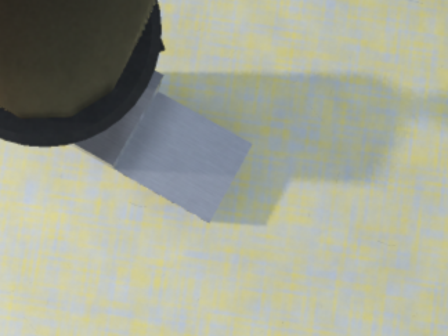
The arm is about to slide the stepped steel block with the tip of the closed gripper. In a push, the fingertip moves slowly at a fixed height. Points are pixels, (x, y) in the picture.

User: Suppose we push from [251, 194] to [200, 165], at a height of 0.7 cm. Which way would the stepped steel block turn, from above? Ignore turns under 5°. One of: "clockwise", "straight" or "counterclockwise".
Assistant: straight
